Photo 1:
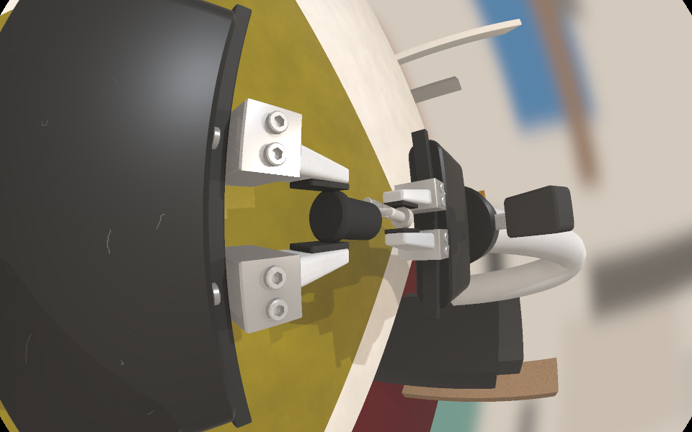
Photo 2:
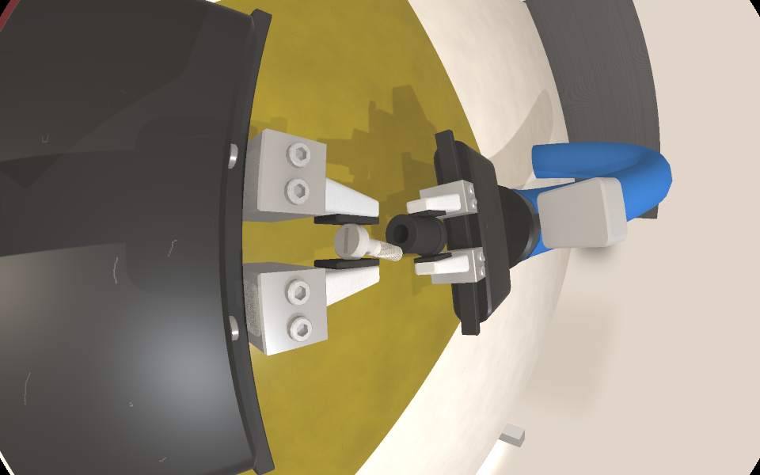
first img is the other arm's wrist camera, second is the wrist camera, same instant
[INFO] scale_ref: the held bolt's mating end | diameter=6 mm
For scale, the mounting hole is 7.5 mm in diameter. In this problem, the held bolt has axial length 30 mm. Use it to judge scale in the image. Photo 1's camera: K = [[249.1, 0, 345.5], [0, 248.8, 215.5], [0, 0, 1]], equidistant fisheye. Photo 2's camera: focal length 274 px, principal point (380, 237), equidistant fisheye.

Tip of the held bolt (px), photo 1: (365, 203)
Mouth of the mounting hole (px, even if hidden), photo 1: (366, 221)
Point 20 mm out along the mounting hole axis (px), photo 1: (391, 224)
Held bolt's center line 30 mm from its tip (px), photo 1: (404, 219)
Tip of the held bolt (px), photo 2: (396, 253)
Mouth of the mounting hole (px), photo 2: (400, 233)
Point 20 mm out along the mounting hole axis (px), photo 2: (366, 231)
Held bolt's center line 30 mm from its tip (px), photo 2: (346, 240)
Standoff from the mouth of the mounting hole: 1.3 mm
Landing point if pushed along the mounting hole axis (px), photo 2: (398, 253)
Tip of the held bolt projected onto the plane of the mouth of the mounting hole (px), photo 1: (364, 203)
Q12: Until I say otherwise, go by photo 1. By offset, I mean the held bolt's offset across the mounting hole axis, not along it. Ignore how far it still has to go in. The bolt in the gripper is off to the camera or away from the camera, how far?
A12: Away from the camera, 3.1 mm.
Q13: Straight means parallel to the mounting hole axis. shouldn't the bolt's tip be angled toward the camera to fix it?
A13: yes
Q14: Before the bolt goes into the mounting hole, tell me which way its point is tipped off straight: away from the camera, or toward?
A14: Away
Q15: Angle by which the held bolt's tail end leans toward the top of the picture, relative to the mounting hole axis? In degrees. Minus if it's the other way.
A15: -7
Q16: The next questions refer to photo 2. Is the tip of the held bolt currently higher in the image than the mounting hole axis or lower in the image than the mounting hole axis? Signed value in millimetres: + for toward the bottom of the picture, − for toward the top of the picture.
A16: 7.8
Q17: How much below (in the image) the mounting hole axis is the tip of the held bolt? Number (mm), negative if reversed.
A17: 7.8
